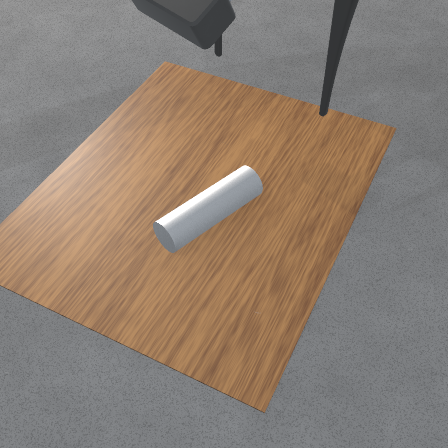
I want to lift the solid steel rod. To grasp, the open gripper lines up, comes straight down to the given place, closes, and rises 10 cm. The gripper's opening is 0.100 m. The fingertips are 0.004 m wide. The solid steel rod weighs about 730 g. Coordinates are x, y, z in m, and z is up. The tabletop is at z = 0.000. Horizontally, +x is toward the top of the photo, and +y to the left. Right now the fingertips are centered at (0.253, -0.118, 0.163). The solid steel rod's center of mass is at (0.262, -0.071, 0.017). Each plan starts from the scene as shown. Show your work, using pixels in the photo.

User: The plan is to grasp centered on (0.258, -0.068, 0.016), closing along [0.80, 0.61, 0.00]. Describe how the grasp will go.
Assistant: Open fingertips: (176, 182) and (238, 244)
Their height above the table: 0.016 m
Way in: clear.
The fingers overlap it by 0.017 m from their tips.
Width at the pads: 0.032 m
Once gripped, the pads press on it about 5° from head-on.
Weight: about 730 g
Center of mass: (209, 207), 0.005 m horizontally from the middle of where it's gripped
The pads can hold that.
Answer: It's held firmly, and lifts cleanly.

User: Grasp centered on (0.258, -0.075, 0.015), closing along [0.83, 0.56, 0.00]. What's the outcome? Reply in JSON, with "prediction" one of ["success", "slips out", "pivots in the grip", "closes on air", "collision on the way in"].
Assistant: Open fingertips: (186, 181) and (244, 246)
Their height above the table: 0.015 m
Way in: clear.
The fingers overlap it by 0.018 m from their tips.
Width at the pads: 0.033 m
Once gripped, the pads press on it about 5° from head-on.
Weight: about 730 g
Center of mass: (209, 207), 0.001 m horizontally from the middle of where it's gripped
The pads can hold that.
Answer: {"prediction": "success"}
